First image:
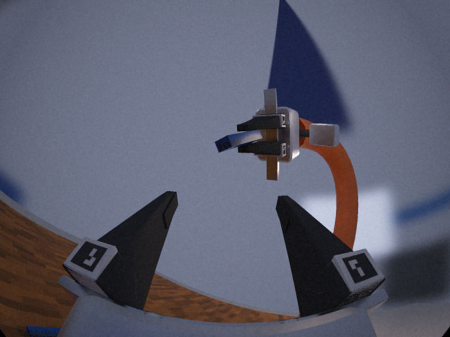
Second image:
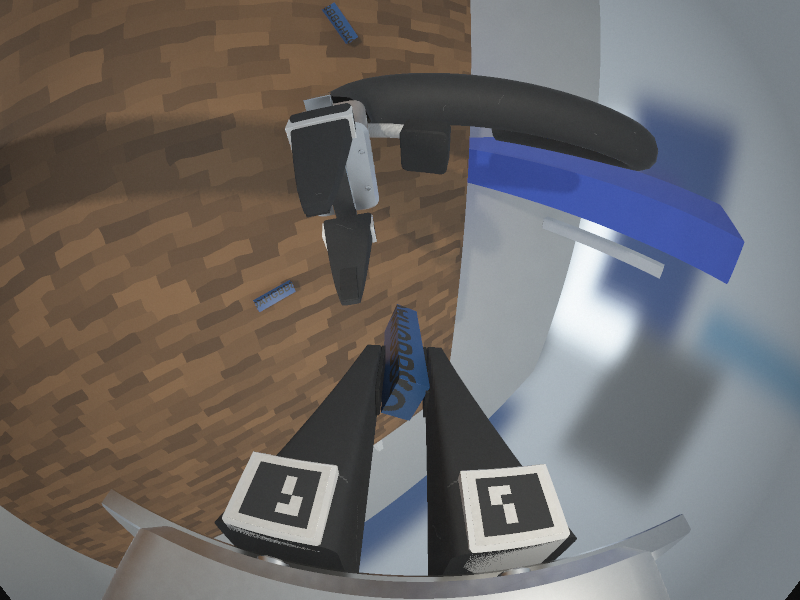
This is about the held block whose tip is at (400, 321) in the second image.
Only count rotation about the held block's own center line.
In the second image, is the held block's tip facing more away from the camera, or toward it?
Away

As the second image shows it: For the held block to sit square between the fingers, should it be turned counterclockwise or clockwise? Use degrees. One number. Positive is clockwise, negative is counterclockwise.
-21
